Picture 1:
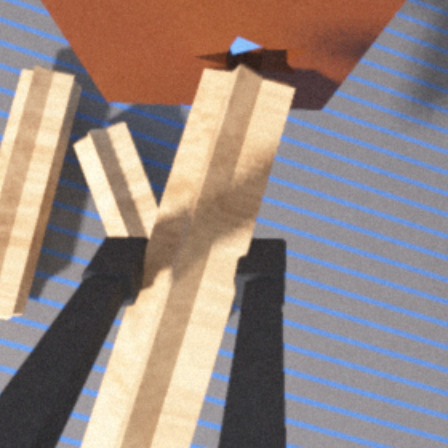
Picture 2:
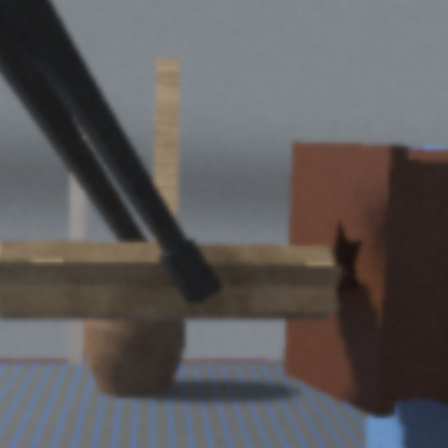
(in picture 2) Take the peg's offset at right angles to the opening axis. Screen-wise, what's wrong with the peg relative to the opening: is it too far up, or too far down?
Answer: It's too far down on the screen.
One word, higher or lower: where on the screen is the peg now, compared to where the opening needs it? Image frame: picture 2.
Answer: lower
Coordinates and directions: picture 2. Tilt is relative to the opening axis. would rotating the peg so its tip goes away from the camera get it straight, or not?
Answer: yes
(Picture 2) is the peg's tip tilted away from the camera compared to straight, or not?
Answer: no
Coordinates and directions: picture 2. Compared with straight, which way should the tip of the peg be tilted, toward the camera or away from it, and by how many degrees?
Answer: Away from the camera, 16°
